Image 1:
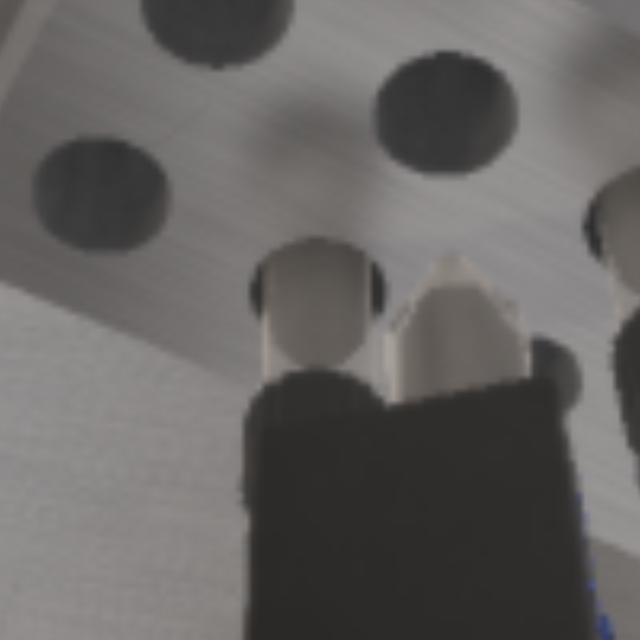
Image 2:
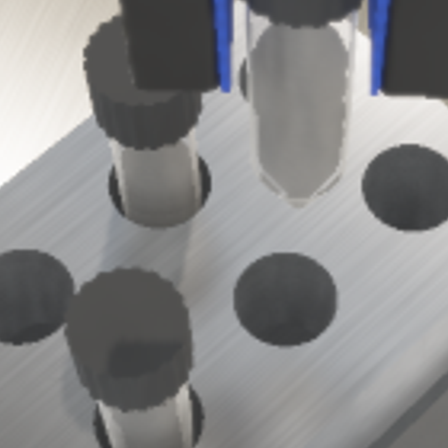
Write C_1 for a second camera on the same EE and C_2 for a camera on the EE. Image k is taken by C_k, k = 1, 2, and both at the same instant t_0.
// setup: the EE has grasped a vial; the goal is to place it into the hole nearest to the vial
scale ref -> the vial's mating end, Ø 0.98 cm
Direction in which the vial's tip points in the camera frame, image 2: [-0.08, 0.40, 0.91]
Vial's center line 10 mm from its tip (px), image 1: [458, 351]
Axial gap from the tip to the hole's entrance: 23.4 mm
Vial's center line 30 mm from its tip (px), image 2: [301, 32]

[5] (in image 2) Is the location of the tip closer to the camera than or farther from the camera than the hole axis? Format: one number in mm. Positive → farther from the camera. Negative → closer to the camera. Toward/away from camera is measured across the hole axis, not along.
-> 0.6
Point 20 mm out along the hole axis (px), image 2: [285, 219]
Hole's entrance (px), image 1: [445, 115]
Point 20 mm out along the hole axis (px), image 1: [460, 252]
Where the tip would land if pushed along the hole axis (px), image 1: [434, 103]
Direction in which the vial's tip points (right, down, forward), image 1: [0.00, -0.69, 0.72]
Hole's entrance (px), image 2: [285, 298]
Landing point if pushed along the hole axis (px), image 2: [297, 294]
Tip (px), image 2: [298, 198]
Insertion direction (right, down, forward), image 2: [-0.08, 0.40, 0.91]
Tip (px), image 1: [450, 266]
